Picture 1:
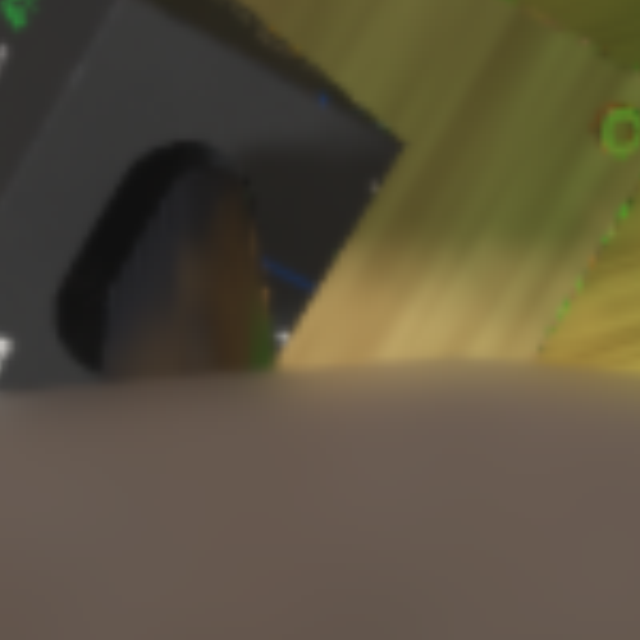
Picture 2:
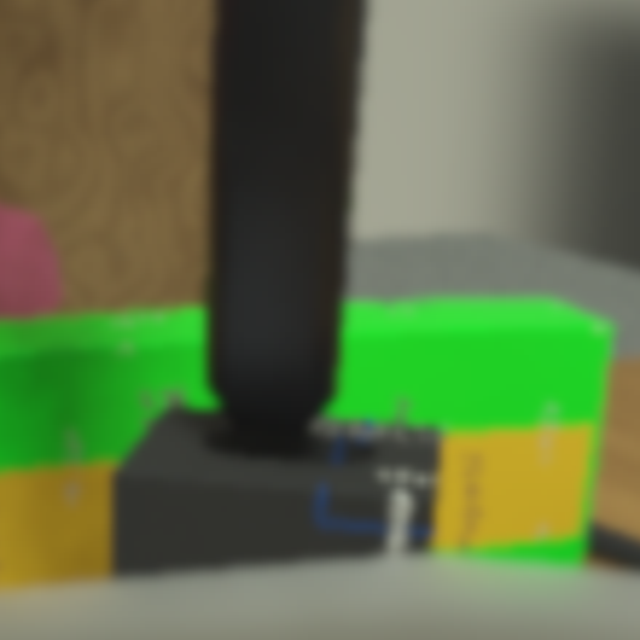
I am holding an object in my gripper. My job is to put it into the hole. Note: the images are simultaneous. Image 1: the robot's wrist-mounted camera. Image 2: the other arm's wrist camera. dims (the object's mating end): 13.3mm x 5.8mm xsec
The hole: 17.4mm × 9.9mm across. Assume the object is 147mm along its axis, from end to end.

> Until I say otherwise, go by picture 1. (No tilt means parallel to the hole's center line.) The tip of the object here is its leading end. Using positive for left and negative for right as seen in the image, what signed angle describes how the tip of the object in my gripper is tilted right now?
-12.5°
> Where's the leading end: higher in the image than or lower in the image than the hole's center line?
higher
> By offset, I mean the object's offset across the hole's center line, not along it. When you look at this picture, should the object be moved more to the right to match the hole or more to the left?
left
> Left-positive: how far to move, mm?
1 mm
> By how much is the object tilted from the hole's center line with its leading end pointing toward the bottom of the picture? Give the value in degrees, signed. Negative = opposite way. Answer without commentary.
5.7
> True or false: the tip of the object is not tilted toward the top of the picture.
True
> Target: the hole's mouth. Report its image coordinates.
(154, 261)
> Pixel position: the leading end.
(180, 246)
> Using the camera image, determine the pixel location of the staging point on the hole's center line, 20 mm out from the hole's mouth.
(224, 350)
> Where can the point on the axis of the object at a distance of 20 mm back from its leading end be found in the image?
(181, 306)
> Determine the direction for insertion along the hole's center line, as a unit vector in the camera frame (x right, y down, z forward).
[-0.24, -0.36, 0.90]
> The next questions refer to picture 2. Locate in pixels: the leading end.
(270, 422)
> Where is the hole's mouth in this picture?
(288, 445)
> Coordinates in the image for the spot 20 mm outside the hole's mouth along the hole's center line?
(298, 244)
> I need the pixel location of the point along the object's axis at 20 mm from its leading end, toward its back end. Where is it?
(278, 235)
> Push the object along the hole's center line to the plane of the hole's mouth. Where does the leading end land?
(269, 442)
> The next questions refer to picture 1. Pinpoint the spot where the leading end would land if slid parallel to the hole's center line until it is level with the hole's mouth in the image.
(173, 237)
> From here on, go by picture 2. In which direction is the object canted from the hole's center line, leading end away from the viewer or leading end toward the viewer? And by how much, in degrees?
13.7° away
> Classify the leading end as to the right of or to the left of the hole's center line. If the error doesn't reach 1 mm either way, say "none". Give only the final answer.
left
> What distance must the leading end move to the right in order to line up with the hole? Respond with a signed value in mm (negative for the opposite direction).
2
